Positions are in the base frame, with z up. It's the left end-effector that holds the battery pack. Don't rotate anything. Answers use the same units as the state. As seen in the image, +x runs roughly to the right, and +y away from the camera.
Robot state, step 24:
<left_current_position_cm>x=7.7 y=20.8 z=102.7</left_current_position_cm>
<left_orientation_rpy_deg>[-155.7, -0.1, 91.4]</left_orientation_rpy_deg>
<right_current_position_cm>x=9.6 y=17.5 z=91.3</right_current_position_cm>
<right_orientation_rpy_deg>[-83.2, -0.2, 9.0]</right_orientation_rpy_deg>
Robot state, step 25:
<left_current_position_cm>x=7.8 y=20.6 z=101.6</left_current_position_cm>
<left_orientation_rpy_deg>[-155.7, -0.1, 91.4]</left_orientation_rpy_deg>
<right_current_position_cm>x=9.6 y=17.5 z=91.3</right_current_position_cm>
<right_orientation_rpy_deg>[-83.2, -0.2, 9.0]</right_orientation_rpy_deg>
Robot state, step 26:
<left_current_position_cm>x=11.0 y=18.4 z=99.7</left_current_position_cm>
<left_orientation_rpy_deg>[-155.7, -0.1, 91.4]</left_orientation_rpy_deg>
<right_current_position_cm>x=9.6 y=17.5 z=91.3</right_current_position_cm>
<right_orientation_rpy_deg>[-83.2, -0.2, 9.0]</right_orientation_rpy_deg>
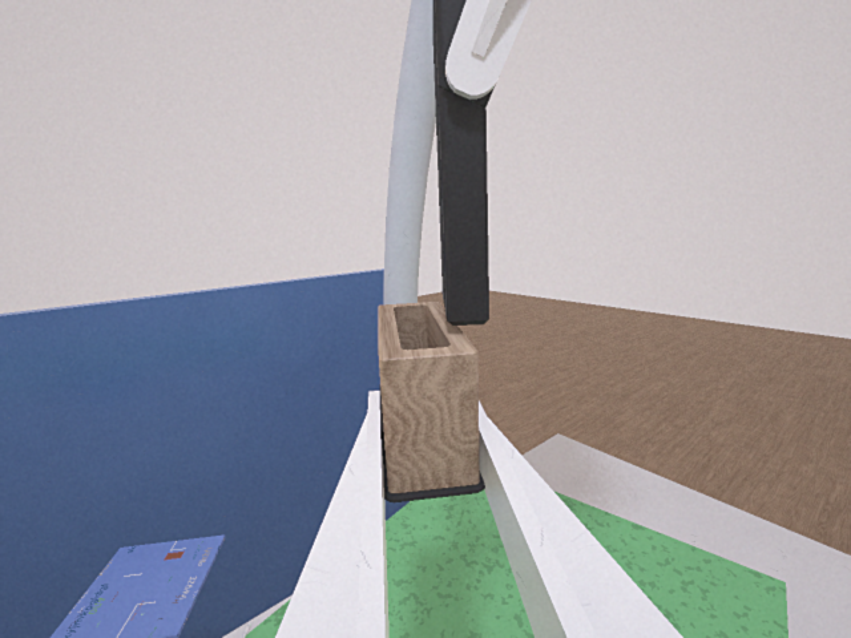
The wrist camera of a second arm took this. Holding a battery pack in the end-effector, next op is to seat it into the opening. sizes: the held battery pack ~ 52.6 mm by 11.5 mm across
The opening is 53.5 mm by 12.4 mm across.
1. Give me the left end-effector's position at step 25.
x=7.8 y=20.6 z=101.6
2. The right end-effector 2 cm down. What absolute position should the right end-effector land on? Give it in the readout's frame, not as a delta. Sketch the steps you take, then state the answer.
Now at x=9.6 y=17.5 z=91.3
Move by x=0.0 y=0.0 z=-2.0
x: 9.6 + 0.0 = 9.6
y: 17.5 + 0.0 = 17.5
z: 91.3 - 2.0 = 89.3
Answer: x=9.6 y=17.5 z=89.3
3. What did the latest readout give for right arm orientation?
[-83.2, -0.2, 9.0]
